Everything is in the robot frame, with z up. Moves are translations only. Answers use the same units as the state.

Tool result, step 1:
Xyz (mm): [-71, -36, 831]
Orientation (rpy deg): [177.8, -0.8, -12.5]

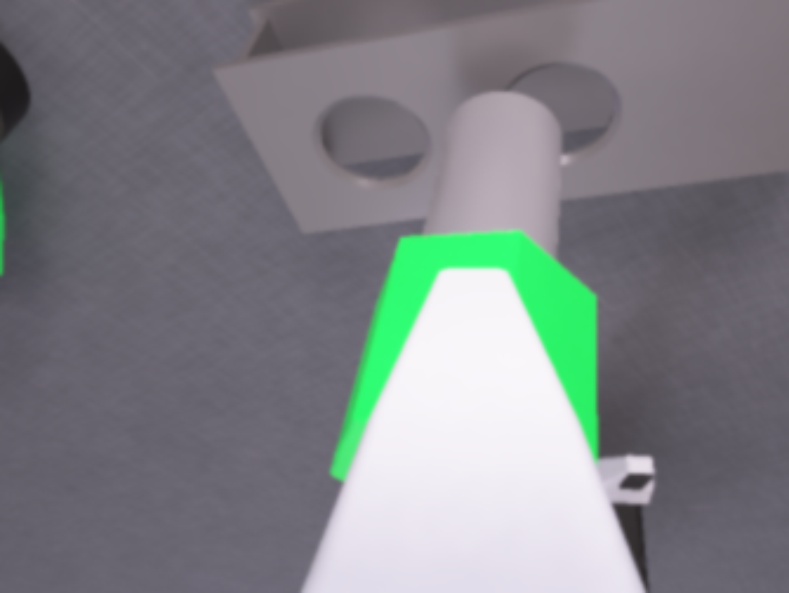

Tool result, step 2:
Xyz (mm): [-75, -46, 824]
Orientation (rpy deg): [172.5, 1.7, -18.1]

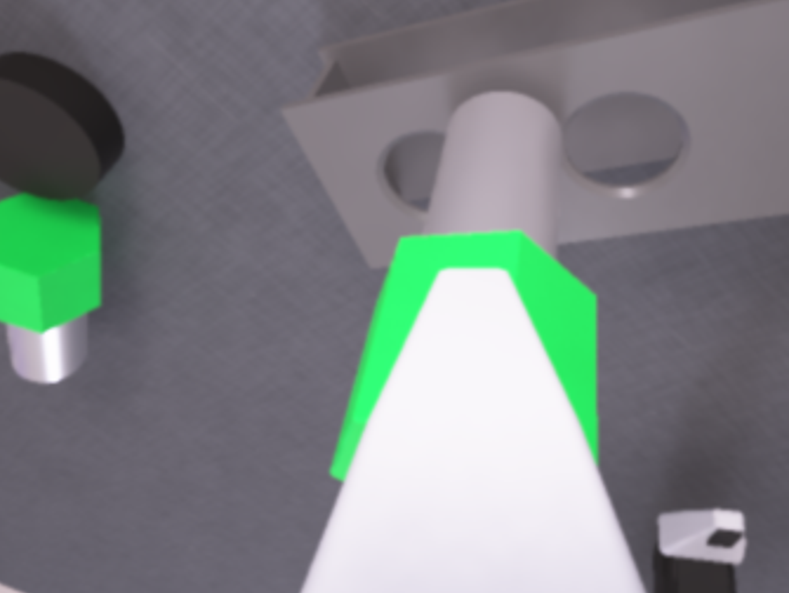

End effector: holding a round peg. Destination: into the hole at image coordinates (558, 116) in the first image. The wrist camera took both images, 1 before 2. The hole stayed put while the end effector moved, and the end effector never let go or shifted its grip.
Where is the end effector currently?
[-75, -46, 824]
